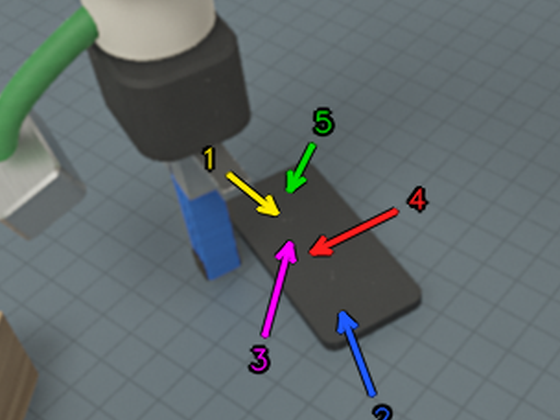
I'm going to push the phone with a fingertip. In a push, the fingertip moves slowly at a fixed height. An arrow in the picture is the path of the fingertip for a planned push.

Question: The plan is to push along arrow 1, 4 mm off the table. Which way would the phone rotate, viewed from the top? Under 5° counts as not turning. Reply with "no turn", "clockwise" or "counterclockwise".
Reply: no turn
